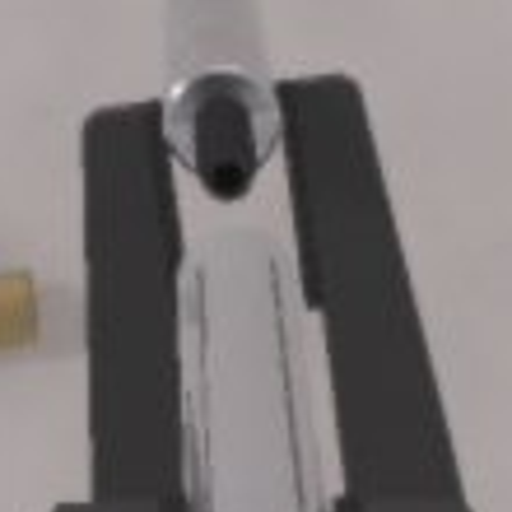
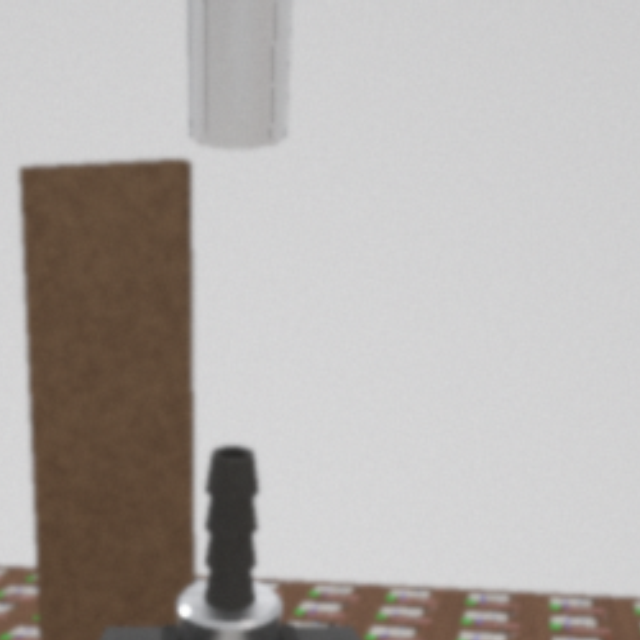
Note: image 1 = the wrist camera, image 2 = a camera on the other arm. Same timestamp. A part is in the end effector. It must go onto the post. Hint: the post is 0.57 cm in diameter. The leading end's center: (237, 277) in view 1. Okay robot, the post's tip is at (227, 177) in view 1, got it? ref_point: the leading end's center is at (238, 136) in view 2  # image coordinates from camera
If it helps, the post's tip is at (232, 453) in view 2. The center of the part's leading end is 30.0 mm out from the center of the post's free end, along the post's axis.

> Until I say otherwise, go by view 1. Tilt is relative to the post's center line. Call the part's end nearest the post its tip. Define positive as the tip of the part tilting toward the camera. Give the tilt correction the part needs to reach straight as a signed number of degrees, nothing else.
-8
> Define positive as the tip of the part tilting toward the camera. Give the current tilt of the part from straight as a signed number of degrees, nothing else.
8
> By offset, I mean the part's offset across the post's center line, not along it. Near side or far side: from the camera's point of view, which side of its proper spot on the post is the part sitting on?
Near side
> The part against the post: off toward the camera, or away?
toward the camera
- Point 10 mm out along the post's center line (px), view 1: (231, 213)
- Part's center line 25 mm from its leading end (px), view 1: (252, 460)
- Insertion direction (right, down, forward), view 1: [0.00, -0.42, 0.91]
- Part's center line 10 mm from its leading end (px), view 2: (239, 13)
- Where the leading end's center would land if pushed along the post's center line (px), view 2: (231, 447)
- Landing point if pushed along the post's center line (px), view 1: (225, 161)
